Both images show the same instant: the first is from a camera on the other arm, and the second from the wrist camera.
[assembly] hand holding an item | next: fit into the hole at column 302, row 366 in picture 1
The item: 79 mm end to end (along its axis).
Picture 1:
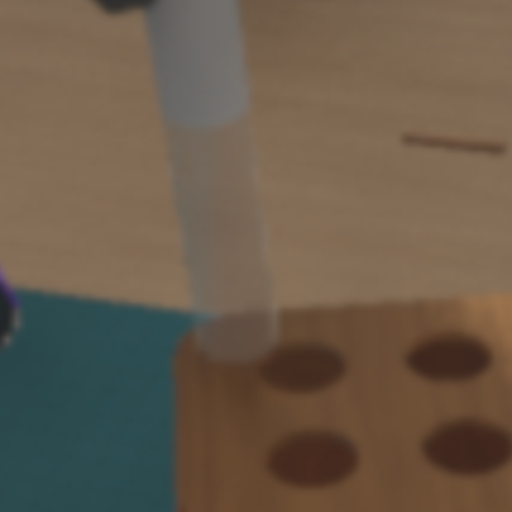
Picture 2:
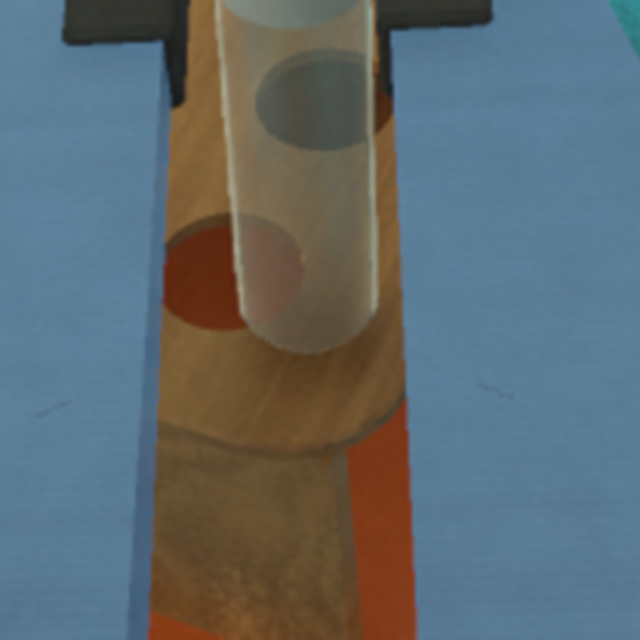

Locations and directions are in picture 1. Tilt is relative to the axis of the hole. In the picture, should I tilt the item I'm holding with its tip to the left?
Yes

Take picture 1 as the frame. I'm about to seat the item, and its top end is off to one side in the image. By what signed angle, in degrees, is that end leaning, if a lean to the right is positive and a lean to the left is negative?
-2.0°

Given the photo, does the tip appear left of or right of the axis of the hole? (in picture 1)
left

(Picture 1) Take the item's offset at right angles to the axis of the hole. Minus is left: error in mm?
-9.1 mm

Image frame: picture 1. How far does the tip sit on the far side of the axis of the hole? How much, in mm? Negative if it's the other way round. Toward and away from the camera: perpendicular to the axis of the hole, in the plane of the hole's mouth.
+3.0

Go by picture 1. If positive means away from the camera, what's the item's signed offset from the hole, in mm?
+3.0 mm

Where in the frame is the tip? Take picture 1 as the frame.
(238, 342)

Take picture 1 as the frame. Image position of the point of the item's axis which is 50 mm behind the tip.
(193, 27)

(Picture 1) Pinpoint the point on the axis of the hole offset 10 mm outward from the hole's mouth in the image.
(298, 311)

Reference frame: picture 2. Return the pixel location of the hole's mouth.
(228, 270)

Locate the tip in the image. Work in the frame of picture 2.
(308, 302)

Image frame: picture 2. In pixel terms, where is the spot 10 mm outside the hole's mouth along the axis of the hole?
(218, 193)

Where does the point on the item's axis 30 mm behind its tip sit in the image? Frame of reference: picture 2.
(295, 54)

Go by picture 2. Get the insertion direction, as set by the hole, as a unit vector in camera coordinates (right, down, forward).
[0.08, 0.77, 0.64]

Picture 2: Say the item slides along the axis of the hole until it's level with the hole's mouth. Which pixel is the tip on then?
(310, 325)

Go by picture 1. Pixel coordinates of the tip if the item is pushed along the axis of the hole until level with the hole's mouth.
(240, 359)
